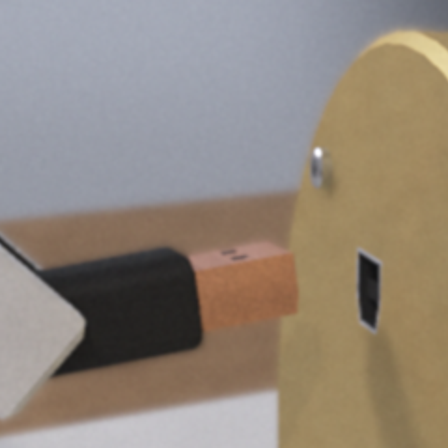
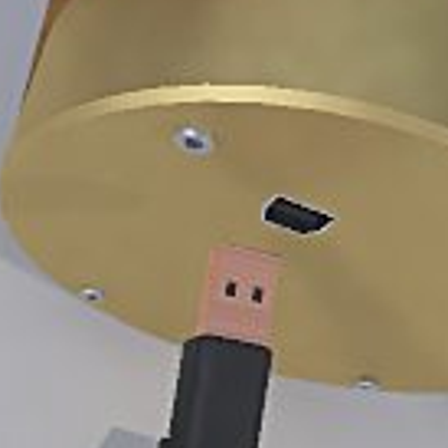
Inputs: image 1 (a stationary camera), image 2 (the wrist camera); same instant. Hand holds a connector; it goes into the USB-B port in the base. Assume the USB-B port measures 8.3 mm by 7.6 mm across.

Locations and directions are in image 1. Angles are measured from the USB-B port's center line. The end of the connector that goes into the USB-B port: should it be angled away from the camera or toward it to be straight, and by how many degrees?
Toward the camera, 5°
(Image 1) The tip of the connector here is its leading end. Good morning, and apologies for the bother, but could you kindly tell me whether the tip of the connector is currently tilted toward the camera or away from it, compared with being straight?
Away
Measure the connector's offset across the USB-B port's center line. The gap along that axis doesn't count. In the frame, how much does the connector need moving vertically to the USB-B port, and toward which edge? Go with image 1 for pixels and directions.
1.6 mm, toward the bottom edge
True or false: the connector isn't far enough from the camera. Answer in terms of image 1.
False
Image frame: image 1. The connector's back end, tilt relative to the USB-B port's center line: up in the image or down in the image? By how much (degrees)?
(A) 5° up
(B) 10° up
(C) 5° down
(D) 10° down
D
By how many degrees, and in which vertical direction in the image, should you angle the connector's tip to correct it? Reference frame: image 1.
10° down
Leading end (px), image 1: (285, 277)
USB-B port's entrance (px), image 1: (368, 291)
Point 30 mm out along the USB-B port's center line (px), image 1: (103, 291)
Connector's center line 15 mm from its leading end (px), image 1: (161, 301)
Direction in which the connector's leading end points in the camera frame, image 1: [0.97, -0.16, 0.17]
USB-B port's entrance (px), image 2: (295, 217)
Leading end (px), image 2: (241, 252)
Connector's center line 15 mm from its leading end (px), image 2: (224, 367)
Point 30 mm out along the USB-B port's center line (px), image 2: (250, 431)
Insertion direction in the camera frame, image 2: [0.23, -0.95, 0.20]
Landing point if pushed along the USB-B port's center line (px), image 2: (253, 200)
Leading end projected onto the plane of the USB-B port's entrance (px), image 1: (352, 277)
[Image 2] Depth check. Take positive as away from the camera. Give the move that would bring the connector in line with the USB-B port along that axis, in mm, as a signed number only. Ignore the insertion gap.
+2.2
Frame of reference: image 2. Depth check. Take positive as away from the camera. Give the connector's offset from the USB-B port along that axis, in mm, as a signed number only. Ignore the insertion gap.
-2.2
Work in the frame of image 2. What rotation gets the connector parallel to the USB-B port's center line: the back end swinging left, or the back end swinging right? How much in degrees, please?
4° left
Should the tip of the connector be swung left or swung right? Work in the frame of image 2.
It should be swung right.
